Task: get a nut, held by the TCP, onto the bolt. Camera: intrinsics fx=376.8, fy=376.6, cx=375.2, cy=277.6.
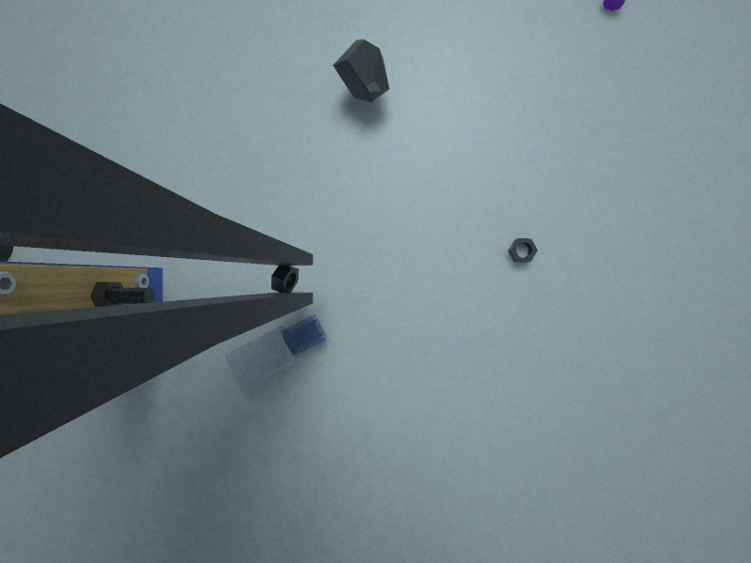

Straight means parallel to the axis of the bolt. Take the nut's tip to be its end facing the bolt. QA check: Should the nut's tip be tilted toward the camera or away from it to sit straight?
The tip should be tilted 10° toward the camera.
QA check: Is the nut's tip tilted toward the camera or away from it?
The tip is tilted 10° away from the camera.
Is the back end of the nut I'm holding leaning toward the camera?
Yes.
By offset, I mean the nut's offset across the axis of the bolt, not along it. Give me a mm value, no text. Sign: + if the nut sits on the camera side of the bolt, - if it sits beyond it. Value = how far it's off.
-4.7
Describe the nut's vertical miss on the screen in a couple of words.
Too far up
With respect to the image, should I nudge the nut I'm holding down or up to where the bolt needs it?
down
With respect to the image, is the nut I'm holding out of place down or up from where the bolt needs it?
up
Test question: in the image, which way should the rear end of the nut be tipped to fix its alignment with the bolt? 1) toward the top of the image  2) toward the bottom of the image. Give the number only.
1
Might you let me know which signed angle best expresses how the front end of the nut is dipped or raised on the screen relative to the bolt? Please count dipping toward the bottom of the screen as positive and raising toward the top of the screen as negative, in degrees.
-19°
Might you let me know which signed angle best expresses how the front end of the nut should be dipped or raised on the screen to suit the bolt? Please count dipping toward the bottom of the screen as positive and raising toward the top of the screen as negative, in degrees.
+19°
